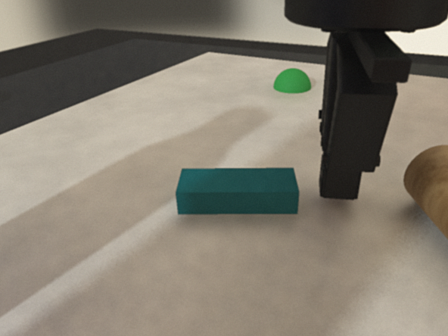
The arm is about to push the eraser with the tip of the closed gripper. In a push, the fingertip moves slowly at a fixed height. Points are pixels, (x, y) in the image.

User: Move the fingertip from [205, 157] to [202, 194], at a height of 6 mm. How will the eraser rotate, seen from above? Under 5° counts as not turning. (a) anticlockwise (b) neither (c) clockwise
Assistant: a
